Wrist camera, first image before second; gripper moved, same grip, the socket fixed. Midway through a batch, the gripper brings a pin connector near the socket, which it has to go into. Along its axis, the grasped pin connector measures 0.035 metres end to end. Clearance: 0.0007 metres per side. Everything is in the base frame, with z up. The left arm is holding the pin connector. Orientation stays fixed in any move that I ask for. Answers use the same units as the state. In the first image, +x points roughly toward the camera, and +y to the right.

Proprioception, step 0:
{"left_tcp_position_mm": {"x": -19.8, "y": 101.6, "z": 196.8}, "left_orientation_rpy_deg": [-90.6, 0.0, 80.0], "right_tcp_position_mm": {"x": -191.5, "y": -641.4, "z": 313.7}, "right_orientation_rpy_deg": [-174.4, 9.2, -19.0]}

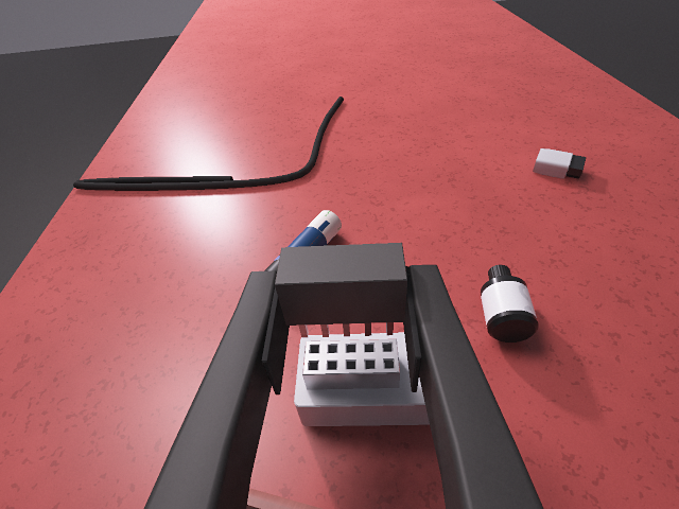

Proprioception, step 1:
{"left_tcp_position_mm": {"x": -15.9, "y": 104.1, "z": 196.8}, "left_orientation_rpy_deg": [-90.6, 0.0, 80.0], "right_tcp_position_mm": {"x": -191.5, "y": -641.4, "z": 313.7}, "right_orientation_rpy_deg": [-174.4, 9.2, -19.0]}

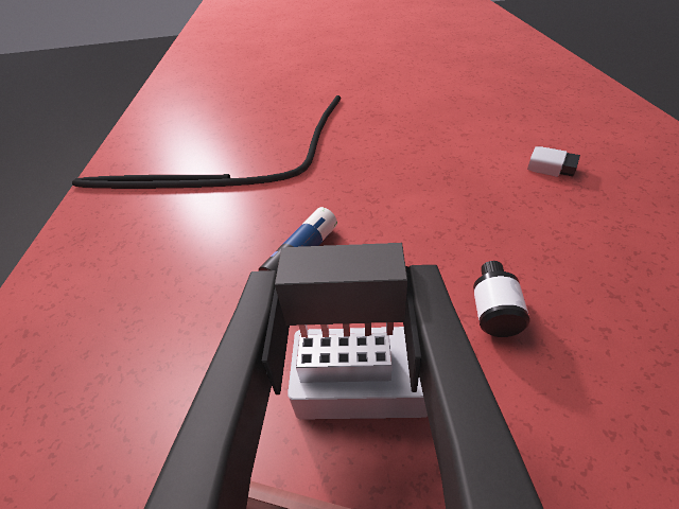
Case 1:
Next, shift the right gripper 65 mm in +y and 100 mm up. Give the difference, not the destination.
{"x": 0.0, "y": 65.0, "z": 100.0}
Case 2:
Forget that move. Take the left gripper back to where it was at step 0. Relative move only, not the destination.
{"x": -3.9, "y": -2.5, "z": 0.0}
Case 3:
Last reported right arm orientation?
[-174.4, 9.2, -19.0]
